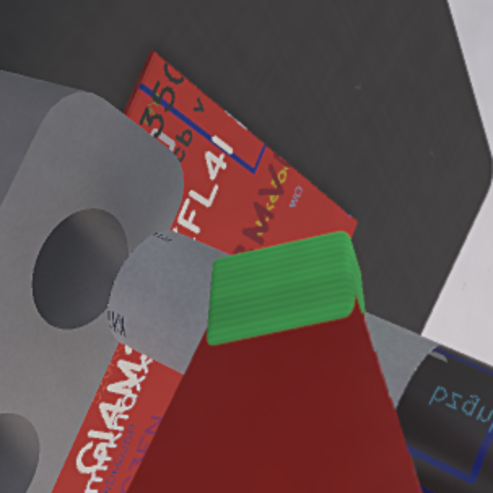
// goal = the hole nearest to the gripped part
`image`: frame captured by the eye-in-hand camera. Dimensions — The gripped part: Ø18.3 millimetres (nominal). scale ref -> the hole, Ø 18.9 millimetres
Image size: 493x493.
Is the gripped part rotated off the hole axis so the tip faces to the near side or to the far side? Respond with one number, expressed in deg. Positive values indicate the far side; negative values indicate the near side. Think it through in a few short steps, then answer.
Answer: If it were straight, the gripped part would be seen about 51° from end-on
It's seen about 56° from end-on
Its back end leans 56 - 51 = 5° to the far side, so its tip points to the near side
So: -5
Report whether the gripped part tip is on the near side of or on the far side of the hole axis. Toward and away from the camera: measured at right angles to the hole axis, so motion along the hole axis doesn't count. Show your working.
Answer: Tip at [150, 287], hole at [82, 269]
Gap along the axis ≈ 10.0 mm
Pushed straight in, it lands at [102, 269]
Its miss has a component of 17.6 px to the far side
Scale that way ≈ 4.57 px/mm
Offset = 17.6 / 4.57 = 3.9 mm
So: far side
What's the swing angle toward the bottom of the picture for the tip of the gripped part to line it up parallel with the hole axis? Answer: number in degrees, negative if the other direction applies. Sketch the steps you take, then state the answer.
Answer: Tip at [150, 287]
50 mm back along its center line: [454, 428]
If it were straight, that would be at [455, 404]
The difference has a component of 23.2 px toward the bottom of the picture
At about 8.16 px/mm, that's 23.2 / 8.16 = 2.8 mm
Its back end leans asin(2.8 / 50) = 3° that way, so its tip points toward the top of the picture
So: 3
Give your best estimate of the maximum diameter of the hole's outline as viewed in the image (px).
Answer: 126
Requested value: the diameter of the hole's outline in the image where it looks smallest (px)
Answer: 88
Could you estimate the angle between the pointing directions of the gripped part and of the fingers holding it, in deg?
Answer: 55
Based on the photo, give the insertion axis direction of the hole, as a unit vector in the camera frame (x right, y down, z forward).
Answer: [-0.84, -0.27, 0.47]
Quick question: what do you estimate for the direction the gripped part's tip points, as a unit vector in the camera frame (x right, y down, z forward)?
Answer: [-0.85, -0.34, 0.40]
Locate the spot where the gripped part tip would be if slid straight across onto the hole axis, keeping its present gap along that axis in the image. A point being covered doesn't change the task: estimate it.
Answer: [131, 288]
